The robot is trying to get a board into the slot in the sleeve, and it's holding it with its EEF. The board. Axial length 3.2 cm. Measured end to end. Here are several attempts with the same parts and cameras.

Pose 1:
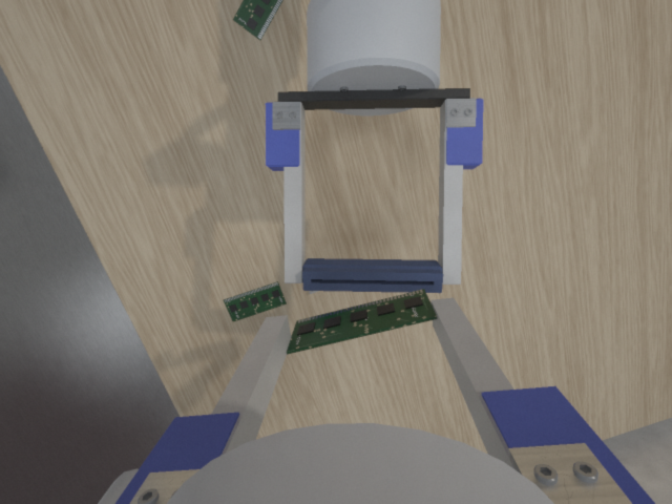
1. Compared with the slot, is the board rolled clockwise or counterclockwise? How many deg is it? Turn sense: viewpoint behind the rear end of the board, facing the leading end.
counterclockwise, 16 degrees
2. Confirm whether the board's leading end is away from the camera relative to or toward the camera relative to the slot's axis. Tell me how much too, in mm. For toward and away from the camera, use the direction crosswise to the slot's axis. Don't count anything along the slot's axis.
away, 6.0 mm
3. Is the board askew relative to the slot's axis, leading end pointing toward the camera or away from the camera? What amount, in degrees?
toward, 1 degree
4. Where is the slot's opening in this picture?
[372, 282]
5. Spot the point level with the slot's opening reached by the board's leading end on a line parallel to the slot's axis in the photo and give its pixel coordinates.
[359, 292]

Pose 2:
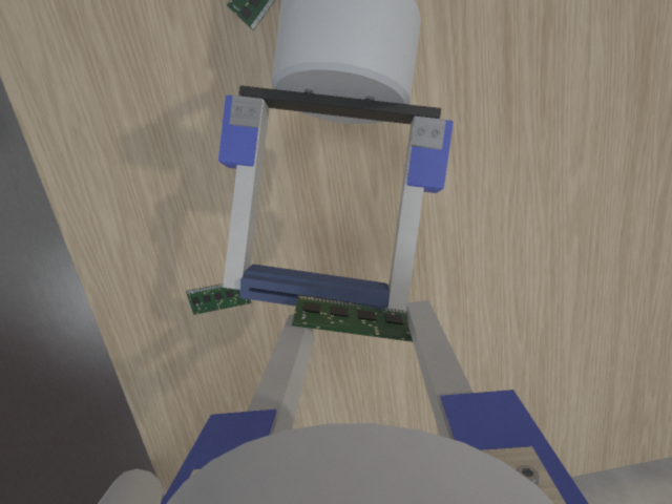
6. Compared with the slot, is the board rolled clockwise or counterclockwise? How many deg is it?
clockwise, 2 degrees
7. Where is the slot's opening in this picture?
[312, 298]
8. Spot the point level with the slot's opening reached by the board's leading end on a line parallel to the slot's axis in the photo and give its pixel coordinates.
[363, 303]

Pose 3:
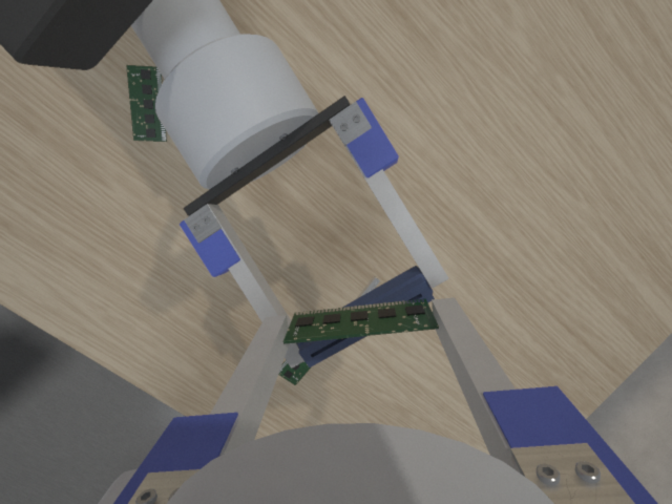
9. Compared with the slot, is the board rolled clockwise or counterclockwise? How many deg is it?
clockwise, 24 degrees
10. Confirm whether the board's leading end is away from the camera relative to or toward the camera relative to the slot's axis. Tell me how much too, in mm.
toward, 13.8 mm
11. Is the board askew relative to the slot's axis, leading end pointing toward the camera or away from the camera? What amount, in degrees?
away, 3 degrees
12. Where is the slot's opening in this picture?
[364, 326]
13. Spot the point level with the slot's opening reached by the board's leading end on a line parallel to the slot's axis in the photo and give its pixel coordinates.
[359, 304]

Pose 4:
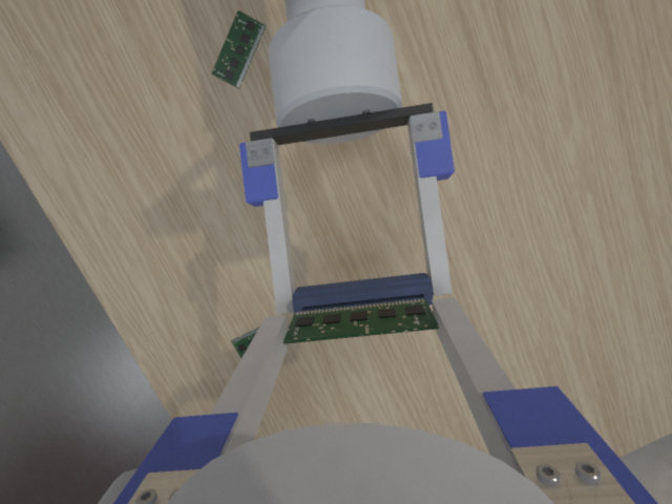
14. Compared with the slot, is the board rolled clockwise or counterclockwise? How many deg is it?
0 degrees
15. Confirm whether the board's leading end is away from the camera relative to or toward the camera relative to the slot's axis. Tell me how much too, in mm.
toward, 3.0 mm
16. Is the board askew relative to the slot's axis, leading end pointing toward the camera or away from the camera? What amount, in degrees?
toward, 4 degrees
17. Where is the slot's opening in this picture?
[362, 302]
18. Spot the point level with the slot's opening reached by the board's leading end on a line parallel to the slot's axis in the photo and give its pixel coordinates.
[359, 297]

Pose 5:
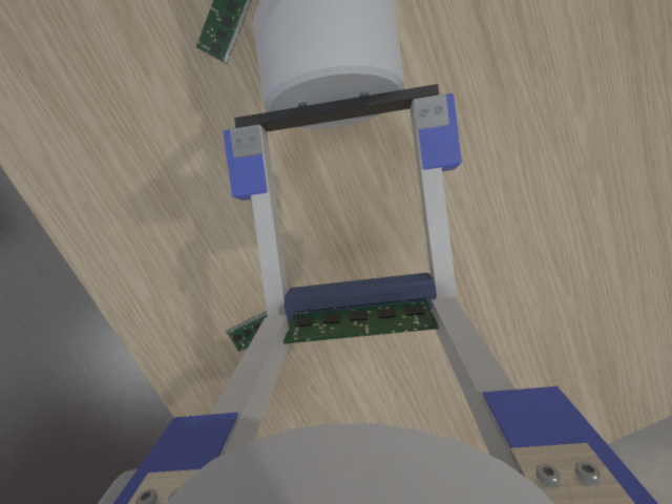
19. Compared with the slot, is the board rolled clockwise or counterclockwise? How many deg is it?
0 degrees
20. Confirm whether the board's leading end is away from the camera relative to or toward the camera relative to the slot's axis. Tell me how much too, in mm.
0.0 mm
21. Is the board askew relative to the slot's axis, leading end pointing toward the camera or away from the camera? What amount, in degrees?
0 degrees
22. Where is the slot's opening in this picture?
[359, 306]
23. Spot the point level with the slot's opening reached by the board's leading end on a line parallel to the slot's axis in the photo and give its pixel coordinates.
[359, 306]

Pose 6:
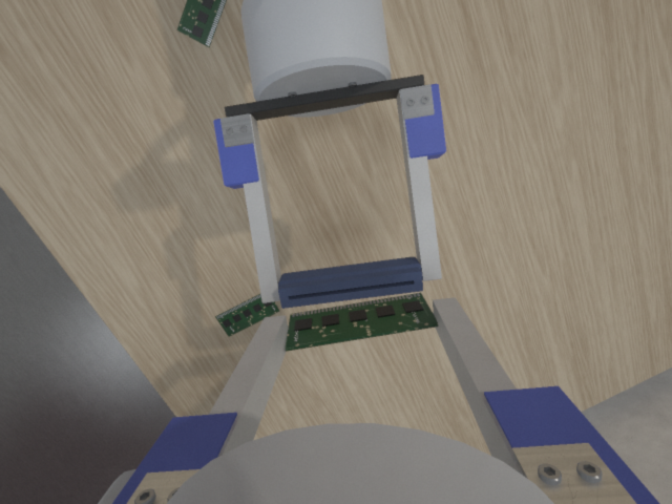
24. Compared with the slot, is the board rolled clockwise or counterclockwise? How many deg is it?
counterclockwise, 1 degree
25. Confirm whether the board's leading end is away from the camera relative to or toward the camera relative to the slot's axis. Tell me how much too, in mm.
away, 3.1 mm
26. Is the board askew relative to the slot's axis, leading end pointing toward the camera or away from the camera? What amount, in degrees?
toward, 3 degrees
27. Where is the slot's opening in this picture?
[350, 290]
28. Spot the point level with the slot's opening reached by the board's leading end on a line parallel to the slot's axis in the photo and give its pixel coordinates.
[354, 294]

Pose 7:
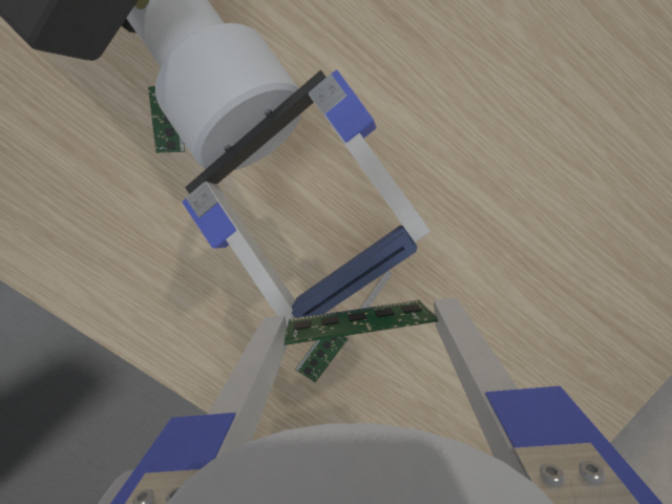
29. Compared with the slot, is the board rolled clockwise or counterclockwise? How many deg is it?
clockwise, 29 degrees
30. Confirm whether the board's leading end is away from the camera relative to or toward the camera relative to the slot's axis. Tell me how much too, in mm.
away, 10.1 mm
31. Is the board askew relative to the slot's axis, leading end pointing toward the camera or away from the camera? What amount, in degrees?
away, 6 degrees
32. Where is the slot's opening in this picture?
[351, 282]
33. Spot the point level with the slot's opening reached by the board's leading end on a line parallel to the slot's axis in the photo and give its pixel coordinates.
[355, 299]

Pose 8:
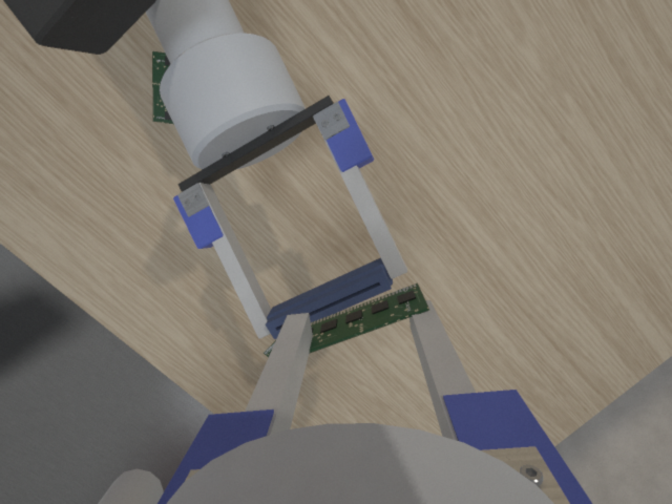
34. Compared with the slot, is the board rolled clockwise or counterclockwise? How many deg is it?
clockwise, 4 degrees
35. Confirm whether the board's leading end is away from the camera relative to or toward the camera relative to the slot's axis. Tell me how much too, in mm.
toward, 13.8 mm
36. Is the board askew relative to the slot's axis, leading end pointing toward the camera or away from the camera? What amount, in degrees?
away, 2 degrees
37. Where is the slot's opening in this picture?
[326, 307]
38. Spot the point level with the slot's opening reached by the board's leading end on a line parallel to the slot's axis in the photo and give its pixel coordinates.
[356, 291]
